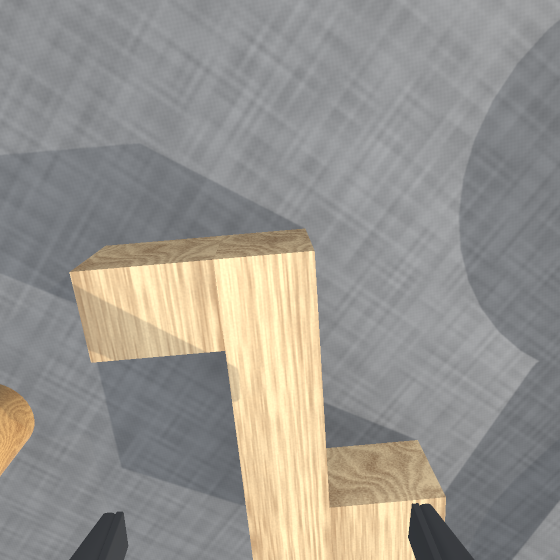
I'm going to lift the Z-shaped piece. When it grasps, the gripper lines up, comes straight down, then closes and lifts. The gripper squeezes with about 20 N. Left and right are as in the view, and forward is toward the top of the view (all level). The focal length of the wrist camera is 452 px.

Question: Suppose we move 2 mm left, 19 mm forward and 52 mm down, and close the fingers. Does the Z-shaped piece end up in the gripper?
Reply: Yes

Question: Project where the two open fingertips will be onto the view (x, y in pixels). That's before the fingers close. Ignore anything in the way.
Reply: [157, 367] and [365, 364]
